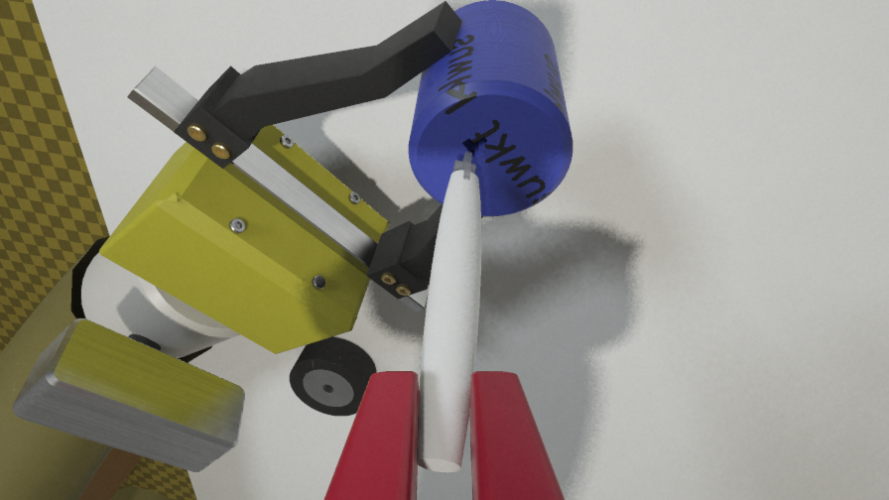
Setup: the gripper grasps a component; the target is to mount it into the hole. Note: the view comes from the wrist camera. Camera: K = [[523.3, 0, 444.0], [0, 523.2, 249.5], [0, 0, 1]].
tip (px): (466, 159)
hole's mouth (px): (477, 145)
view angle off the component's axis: 37°
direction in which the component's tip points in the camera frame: [0.08, -0.72, 0.69]
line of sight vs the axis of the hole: 35°
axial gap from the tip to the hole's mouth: 9.1 mm
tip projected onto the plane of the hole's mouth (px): (467, 135)
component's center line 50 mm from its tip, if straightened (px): (455, 375)
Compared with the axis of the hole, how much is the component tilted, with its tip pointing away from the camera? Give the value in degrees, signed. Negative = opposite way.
0
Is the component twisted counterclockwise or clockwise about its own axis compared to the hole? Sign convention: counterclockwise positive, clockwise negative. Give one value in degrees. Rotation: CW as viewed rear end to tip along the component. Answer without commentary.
40
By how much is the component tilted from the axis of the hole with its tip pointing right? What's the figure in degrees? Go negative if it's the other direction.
1
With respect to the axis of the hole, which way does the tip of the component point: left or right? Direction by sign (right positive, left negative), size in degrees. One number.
1
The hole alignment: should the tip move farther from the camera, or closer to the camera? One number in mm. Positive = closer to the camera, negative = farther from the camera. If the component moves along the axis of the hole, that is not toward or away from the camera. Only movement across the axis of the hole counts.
-2.6
